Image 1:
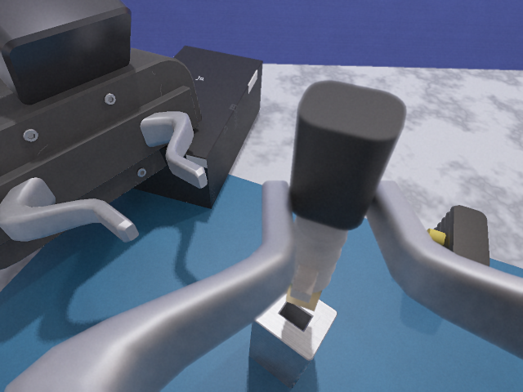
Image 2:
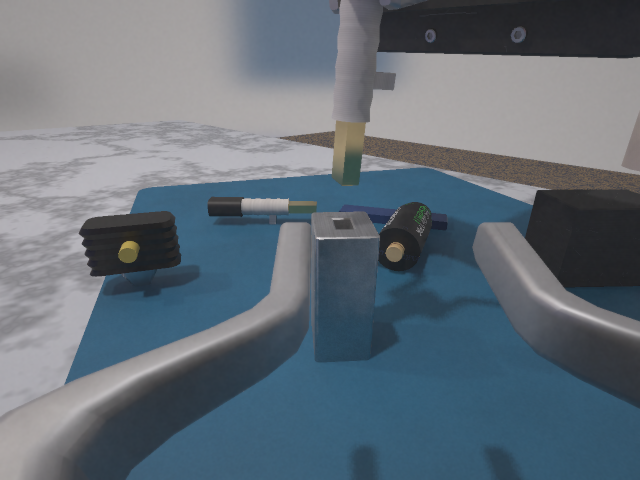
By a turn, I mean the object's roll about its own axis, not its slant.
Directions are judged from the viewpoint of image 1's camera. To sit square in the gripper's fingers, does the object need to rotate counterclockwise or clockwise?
Counterclockwise

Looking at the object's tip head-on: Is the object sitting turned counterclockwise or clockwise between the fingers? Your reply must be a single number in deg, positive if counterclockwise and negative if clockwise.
21
